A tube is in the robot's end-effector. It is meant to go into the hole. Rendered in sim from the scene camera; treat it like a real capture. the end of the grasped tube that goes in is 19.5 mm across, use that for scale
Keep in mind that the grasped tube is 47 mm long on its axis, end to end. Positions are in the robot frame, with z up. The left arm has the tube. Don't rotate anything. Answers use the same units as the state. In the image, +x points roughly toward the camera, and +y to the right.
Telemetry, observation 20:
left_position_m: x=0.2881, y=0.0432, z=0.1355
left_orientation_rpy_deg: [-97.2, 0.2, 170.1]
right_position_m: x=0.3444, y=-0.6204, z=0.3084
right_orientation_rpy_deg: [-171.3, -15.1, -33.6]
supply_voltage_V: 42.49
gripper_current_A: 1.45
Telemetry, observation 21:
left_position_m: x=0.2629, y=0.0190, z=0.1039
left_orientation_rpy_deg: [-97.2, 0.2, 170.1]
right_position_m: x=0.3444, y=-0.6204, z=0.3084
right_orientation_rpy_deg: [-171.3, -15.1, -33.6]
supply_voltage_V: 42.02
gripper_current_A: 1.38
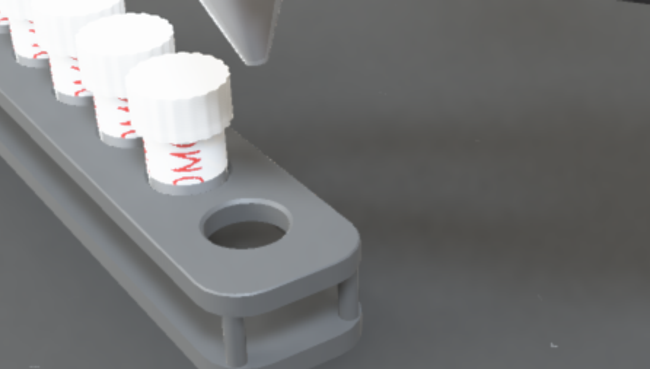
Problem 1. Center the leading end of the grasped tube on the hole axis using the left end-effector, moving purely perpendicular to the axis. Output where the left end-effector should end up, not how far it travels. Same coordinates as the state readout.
x=0.2571, y=0.0132, z=0.1039
